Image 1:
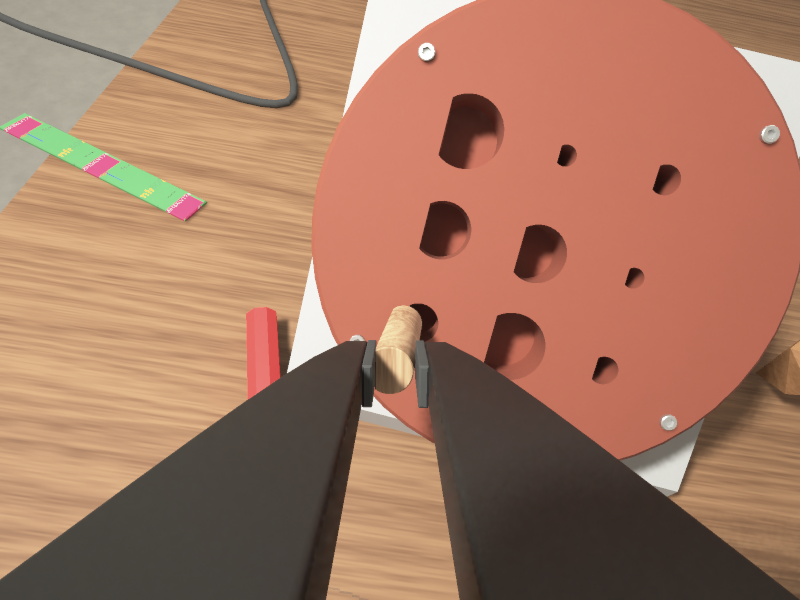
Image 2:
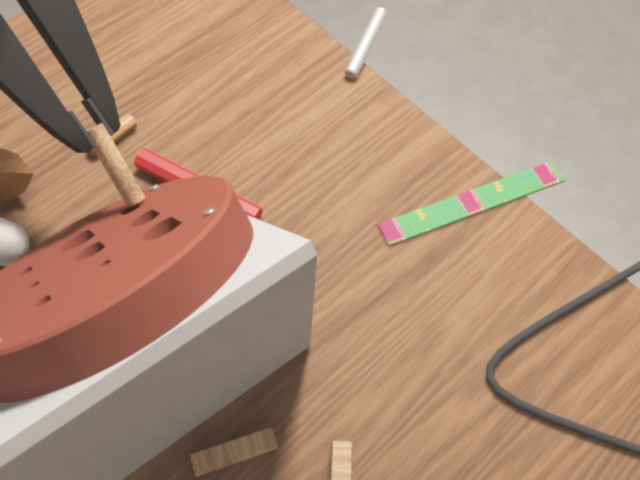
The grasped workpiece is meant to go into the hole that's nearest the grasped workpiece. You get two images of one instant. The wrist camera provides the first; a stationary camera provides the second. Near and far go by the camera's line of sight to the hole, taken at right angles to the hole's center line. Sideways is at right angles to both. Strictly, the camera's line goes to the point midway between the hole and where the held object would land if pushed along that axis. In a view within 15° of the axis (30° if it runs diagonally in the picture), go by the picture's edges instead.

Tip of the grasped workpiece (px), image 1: [403, 323]
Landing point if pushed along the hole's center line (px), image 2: [138, 203]
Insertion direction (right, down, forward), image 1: [0.06, -0.14, 0.99]
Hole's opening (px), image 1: [418, 323]
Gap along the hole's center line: 1.6 mm
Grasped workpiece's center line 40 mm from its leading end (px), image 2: [101, 140]
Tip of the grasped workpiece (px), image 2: [137, 201]

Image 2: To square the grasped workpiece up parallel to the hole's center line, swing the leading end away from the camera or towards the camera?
Away
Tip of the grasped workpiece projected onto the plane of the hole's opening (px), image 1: [404, 322]

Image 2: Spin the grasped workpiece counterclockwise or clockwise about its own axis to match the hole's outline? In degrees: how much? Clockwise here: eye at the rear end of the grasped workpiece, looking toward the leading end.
Clockwise, 13 deg
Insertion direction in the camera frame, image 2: [0.41, 0.83, 0.38]
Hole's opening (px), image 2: [131, 208]

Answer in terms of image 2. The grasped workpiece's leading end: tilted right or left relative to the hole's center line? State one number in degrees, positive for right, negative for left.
0
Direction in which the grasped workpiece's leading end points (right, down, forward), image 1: [0.09, -0.21, 0.97]
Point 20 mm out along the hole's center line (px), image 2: [114, 178]
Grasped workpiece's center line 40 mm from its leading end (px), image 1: [392, 360]

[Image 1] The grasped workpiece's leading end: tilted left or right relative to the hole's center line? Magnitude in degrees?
Right, 1 deg

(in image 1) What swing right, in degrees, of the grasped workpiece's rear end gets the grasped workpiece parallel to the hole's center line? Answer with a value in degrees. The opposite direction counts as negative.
1

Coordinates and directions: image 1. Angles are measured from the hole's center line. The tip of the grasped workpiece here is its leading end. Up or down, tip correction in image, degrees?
Down 4°

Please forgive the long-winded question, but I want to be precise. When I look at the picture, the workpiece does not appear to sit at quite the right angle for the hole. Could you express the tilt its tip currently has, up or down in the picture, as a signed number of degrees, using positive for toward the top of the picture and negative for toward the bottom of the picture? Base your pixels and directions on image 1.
+4°
